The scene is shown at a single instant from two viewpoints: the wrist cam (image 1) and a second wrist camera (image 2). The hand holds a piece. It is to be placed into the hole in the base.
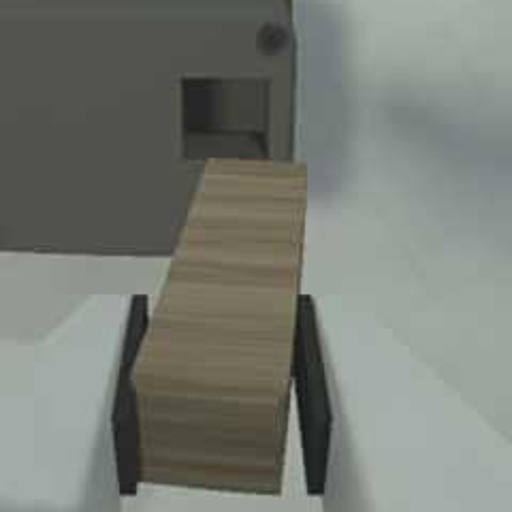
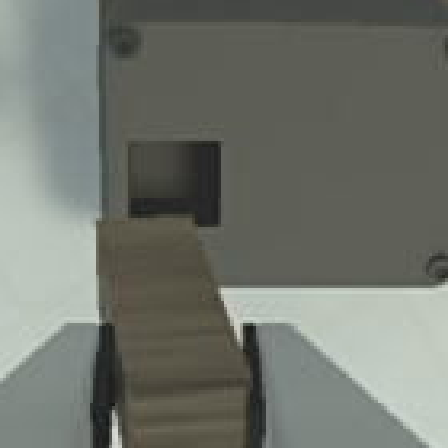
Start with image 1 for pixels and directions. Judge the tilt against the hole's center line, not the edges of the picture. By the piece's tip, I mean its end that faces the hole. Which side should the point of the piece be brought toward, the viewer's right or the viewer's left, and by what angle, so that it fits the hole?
The viewer's left, 8°
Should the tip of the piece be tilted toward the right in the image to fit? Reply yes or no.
no
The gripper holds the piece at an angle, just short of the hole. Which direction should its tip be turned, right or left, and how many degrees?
Left, 8 degrees
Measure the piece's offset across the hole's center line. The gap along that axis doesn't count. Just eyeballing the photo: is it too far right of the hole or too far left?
It's too far right.
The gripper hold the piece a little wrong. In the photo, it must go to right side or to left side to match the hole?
Left side
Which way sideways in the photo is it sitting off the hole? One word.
right
